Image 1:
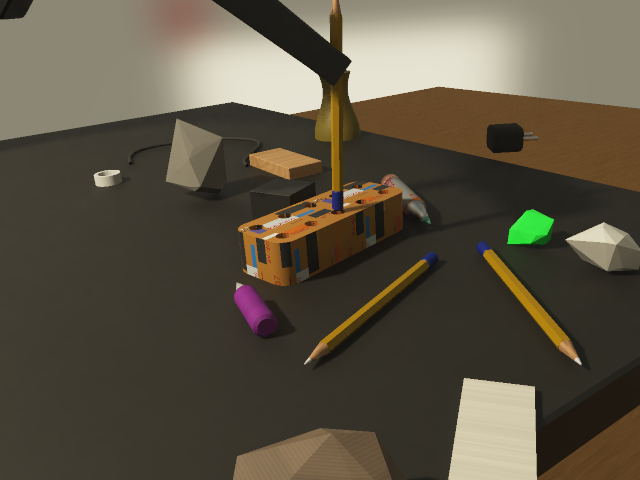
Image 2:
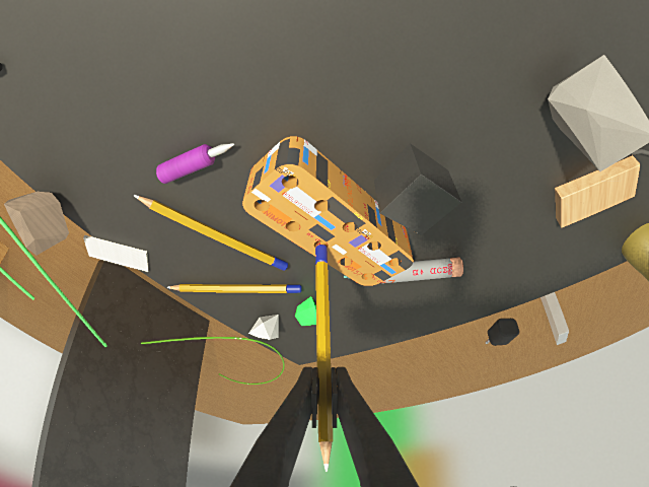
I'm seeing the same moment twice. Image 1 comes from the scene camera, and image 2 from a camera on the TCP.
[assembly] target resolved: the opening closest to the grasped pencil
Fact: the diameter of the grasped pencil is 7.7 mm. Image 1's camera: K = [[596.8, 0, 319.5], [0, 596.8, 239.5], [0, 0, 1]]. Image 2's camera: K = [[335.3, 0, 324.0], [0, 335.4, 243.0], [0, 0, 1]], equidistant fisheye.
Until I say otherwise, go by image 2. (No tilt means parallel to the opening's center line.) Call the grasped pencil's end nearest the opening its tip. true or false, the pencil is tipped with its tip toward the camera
true

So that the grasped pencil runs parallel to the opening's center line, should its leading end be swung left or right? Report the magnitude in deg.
right, 1°

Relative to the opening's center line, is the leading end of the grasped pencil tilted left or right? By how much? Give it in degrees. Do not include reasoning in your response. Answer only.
left, 1°
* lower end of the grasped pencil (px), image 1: (337, 209)
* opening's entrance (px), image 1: (338, 212)
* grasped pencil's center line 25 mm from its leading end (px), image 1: (337, 173)
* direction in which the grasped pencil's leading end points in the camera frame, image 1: [0.02, 0.93, 0.36]
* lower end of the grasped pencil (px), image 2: (321, 247)
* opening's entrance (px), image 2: (321, 245)
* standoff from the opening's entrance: 1.6 mm
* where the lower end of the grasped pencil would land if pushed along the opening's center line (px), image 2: (321, 245)
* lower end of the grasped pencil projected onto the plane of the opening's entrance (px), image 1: (338, 212)

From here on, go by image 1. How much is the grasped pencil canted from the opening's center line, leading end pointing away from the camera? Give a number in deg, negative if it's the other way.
-1

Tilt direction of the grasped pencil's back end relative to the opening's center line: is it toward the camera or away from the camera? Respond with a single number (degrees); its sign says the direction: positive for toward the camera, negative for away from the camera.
-1
